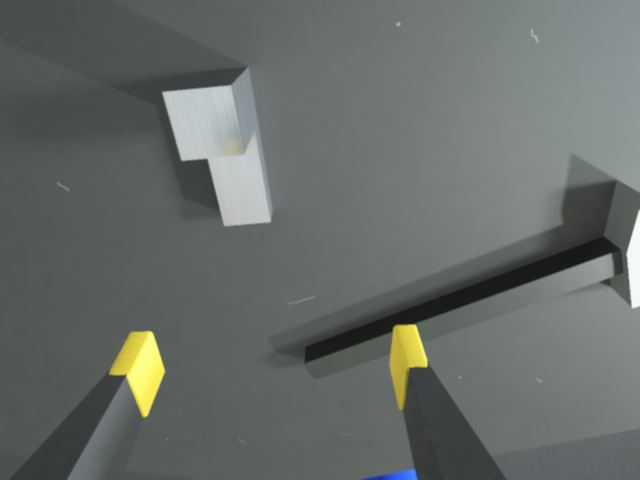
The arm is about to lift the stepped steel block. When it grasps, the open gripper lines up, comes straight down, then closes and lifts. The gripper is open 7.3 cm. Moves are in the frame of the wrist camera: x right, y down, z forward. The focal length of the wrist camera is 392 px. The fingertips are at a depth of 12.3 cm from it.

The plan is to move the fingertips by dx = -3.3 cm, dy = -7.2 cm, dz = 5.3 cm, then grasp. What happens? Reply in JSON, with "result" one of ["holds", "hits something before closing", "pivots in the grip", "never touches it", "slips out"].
{"result": "holds"}

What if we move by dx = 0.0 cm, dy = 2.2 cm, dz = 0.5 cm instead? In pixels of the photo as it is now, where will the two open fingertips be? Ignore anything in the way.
(165, 413) and (388, 407)

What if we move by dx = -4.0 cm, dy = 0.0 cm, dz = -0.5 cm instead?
(20, 356) and (263, 350)

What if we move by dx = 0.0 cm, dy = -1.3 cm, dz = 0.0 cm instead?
(159, 310) and (391, 304)

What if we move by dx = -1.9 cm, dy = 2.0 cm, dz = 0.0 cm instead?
(97, 414) and (330, 408)

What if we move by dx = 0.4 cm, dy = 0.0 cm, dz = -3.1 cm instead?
(120, 390) and (431, 382)

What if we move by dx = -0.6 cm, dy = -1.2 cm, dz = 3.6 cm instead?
(181, 297) and (360, 293)

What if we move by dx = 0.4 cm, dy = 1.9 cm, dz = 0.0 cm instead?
(173, 412) and (405, 406)
